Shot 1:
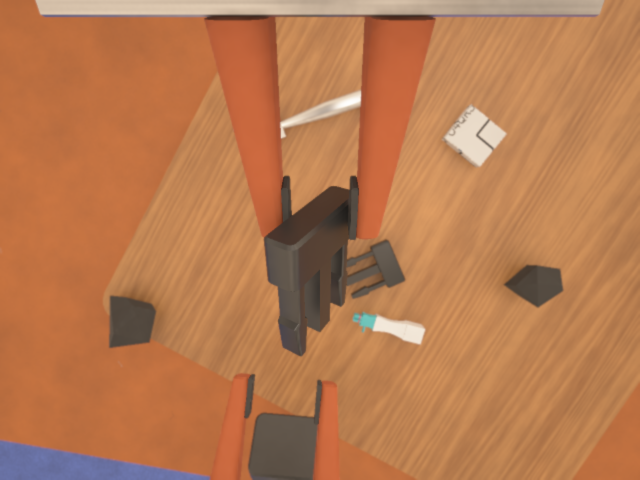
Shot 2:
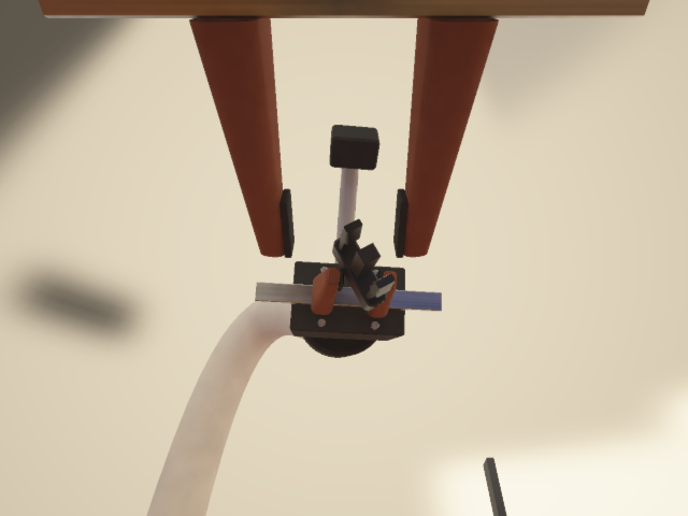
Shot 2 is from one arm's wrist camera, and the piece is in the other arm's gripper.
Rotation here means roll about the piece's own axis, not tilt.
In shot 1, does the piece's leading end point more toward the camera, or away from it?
away
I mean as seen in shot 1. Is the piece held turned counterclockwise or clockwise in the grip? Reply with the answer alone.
clockwise
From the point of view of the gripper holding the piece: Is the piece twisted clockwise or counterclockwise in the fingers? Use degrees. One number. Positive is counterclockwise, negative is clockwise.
-31
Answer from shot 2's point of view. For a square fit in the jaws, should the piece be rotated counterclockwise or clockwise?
clockwise
